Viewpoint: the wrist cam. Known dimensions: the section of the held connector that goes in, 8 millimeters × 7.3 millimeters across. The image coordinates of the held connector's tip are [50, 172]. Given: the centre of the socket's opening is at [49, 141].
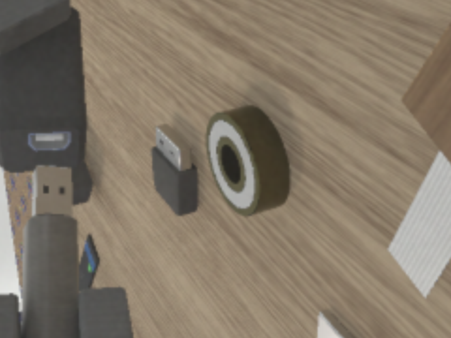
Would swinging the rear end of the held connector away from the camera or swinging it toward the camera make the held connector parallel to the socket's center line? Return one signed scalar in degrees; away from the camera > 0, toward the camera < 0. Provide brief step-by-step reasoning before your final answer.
If it were straight, the held connector would be seen about 67° from end-on
It's seen about 66° from end-on
Its rear end leans 67 - 66 = 1° toward the camera, so its tip points away from the camera
So: 1
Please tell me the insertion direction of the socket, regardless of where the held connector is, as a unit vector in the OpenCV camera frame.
[-0.07, -0.83, 0.56]
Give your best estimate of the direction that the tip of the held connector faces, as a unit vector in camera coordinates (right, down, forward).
[-0.04, -0.82, 0.57]
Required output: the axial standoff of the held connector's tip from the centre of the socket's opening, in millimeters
8.6 mm
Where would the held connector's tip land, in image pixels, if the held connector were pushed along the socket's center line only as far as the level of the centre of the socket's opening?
[49, 138]
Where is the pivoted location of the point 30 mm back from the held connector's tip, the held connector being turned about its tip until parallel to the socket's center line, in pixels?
[55, 309]
